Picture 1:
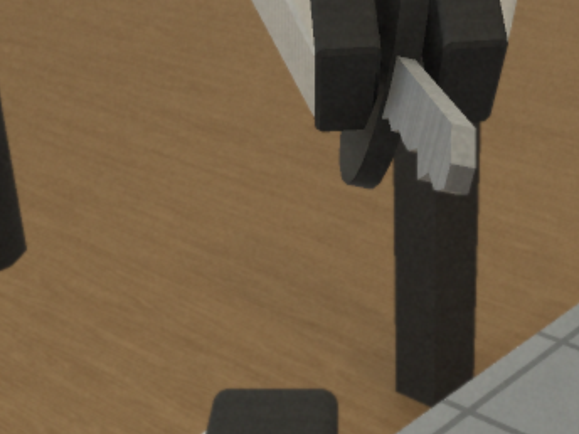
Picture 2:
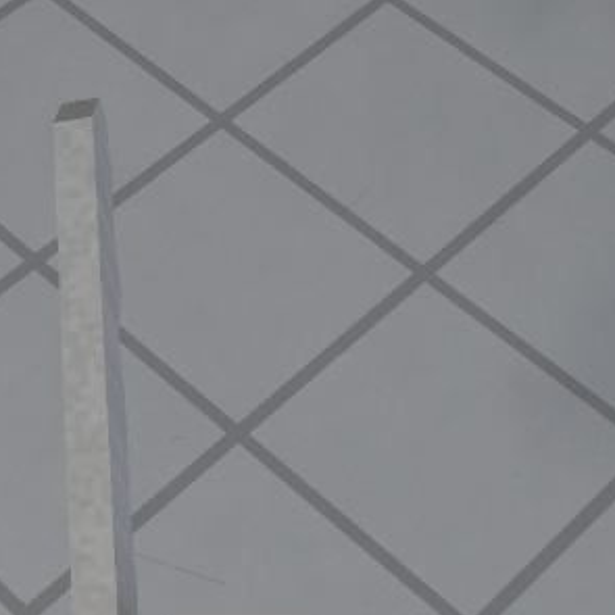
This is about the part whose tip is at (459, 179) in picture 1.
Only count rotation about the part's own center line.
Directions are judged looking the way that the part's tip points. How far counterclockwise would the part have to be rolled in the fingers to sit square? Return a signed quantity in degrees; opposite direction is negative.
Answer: -15

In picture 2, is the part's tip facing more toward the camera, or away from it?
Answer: away

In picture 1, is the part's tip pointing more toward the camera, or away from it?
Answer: toward

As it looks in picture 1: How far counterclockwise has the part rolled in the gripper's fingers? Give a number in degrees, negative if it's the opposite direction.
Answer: -15

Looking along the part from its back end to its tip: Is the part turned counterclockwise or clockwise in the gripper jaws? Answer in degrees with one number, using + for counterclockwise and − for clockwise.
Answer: 15

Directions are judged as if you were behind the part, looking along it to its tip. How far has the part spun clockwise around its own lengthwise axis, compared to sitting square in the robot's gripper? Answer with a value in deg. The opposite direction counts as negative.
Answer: -15
